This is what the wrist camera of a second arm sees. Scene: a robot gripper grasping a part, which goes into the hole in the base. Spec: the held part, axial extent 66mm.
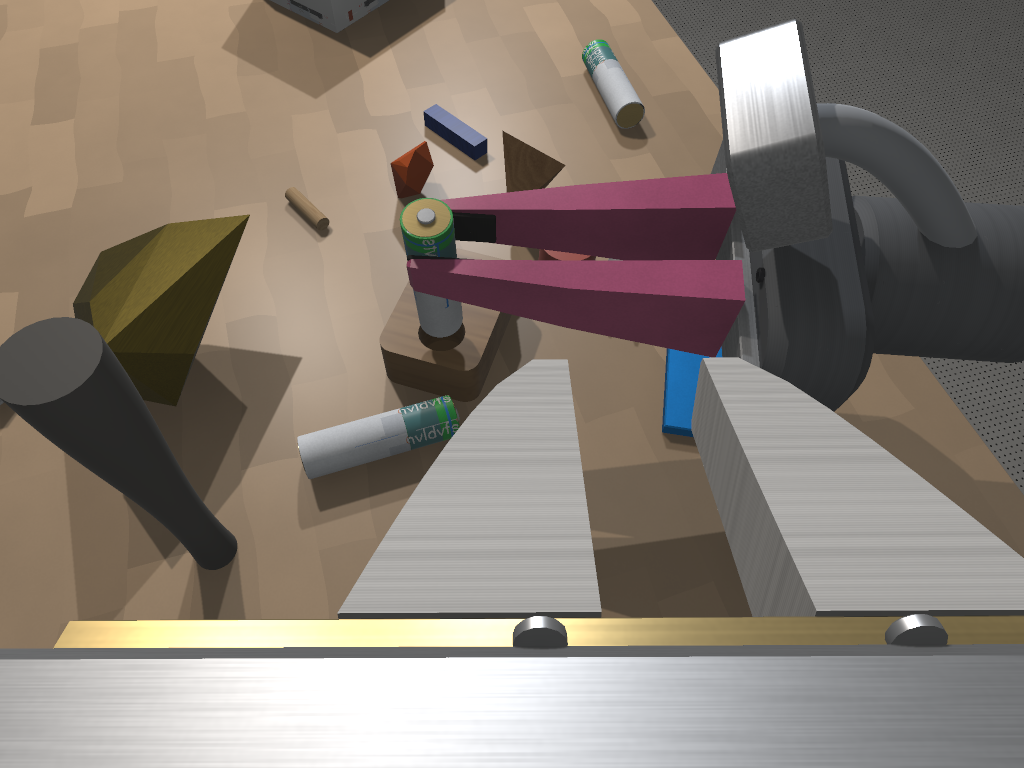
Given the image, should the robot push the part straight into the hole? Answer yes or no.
No. Tilt the part's top 6° further from the camera, pivoting on its tip. Move the part 1.4 mm further from the camera. Then guide it straight in.

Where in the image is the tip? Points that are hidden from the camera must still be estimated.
(441, 319)

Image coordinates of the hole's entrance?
(441, 332)

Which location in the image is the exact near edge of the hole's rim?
(443, 351)

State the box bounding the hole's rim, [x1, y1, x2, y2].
[418, 313, 465, 351]

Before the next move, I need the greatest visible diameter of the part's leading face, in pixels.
43 px

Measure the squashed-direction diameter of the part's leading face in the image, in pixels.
36 px

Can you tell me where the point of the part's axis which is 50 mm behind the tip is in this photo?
(430, 245)

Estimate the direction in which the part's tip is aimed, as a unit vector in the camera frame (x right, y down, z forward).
[0.00, 0.46, 0.89]

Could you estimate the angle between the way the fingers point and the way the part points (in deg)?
90°

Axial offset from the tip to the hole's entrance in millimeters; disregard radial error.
10.7 mm

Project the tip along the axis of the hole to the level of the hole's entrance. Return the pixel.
(442, 334)

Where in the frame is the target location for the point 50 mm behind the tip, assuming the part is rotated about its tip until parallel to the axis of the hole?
(432, 233)

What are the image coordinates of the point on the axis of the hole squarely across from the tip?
(440, 316)
